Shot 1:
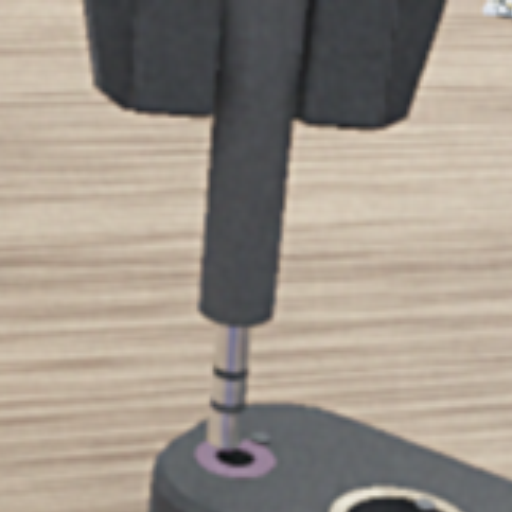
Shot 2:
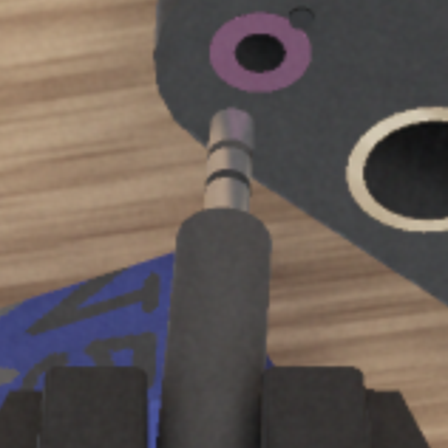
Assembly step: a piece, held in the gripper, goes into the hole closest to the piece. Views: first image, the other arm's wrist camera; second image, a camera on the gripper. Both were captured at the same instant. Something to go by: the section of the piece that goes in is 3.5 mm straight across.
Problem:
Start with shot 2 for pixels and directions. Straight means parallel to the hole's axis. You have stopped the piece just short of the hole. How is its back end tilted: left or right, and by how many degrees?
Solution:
Left, 2°

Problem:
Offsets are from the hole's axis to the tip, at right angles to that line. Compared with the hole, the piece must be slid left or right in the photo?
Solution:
Right

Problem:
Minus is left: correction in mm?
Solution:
2 mm
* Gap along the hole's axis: 4 mm

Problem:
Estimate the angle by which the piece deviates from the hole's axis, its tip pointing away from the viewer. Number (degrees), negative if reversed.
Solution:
0
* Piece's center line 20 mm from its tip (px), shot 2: x=219, y=298
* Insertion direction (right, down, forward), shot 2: [0.03, -0.70, 0.71]
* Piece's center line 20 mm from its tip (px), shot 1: x=241, y=249
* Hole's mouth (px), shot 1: x=235, y=457
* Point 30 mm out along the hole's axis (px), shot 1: x=273, y=165
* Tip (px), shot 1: x=224, y=444
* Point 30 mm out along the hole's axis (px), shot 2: x=259, y=322
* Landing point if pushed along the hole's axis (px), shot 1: x=220, y=477
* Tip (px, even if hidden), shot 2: x=232, y=121
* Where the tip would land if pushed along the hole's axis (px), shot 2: x=233, y=91
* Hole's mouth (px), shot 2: x=260, y=52

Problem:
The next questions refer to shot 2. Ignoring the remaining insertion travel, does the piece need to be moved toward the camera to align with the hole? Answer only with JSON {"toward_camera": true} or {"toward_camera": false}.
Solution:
{"toward_camera": true}

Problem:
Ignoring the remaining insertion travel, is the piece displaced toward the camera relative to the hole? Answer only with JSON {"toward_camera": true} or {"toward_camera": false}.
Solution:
{"toward_camera": false}
